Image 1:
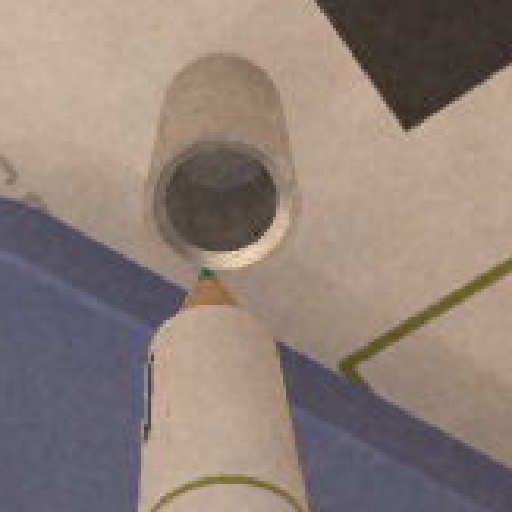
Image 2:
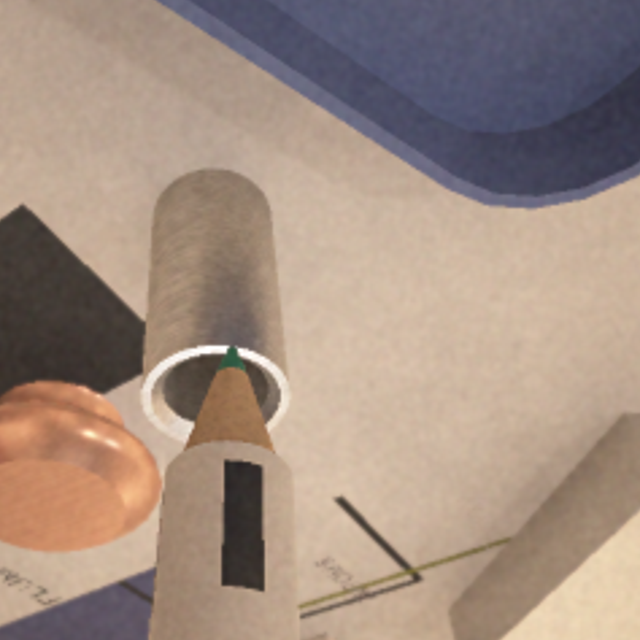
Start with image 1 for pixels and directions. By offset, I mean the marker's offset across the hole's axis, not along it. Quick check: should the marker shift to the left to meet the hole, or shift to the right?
It should shift to the right.
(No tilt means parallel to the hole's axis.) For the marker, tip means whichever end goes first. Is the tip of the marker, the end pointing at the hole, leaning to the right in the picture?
No
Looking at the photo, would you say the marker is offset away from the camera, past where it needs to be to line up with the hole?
Yes
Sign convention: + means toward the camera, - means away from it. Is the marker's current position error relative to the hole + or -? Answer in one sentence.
The error is -.
